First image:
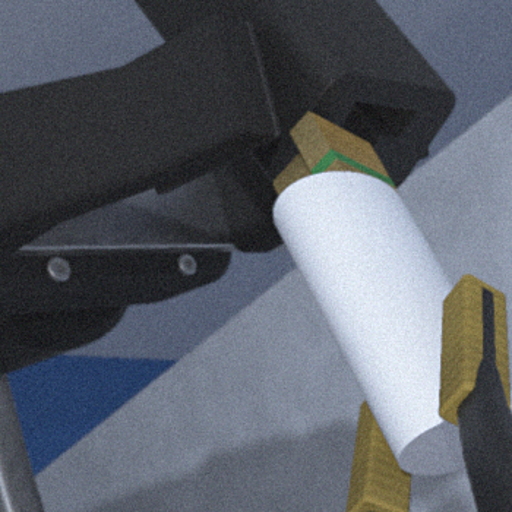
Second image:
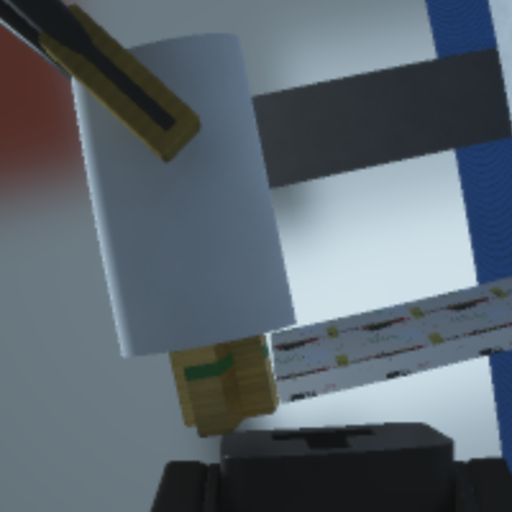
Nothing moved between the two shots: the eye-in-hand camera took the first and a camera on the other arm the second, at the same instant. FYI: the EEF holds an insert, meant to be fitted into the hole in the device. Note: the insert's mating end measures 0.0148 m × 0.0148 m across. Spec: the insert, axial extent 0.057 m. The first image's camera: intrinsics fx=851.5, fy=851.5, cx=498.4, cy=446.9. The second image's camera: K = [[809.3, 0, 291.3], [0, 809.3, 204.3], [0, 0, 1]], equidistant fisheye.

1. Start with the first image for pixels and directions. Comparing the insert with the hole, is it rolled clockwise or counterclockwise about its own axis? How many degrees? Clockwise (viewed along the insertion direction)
12° clockwise
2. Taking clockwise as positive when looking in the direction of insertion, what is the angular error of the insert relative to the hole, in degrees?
12°
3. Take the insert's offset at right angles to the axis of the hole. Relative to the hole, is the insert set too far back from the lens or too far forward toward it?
Too far forward toward the lens, 12.6 mm.
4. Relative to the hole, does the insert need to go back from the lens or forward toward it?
Back from the lens, 12.6 mm.
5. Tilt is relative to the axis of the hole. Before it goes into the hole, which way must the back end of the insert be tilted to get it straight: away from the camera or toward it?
The back end must be tilted 7° away from the camera.
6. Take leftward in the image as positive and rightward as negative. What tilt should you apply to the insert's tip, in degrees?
7°
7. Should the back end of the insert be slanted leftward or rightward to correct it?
It should be slanted rightward.
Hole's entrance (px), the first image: (365, 143)
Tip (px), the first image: (310, 156)
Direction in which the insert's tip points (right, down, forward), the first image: [-0.47, -0.83, 0.30]
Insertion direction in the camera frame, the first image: [-0.60, -0.78, 0.20]
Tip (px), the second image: (226, 424)
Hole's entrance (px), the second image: (326, 439)
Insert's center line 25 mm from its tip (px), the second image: (192, 264)
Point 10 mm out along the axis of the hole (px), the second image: (324, 376)
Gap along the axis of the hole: 3.2 mm
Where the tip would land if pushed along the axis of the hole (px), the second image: (227, 445)
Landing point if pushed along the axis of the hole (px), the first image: (299, 142)
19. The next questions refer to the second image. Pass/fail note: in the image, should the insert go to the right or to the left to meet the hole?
To the right
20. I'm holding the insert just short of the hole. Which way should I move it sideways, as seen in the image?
Right.
